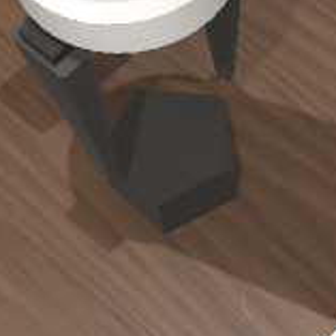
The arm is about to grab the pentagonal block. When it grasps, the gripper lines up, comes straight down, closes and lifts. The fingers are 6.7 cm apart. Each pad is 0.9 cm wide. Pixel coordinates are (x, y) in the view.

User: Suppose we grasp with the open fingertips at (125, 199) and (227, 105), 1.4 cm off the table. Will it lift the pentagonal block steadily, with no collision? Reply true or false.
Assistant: true
